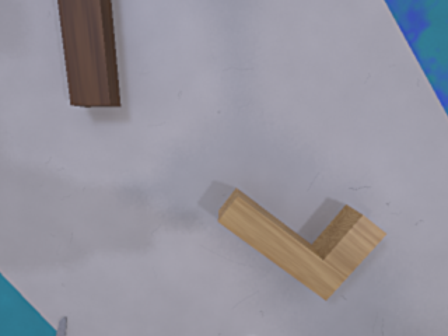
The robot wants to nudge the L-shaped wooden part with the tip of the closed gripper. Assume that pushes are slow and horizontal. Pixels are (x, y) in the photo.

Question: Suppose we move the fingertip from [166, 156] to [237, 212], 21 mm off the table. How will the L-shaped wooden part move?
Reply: It slides along with almost no turn.
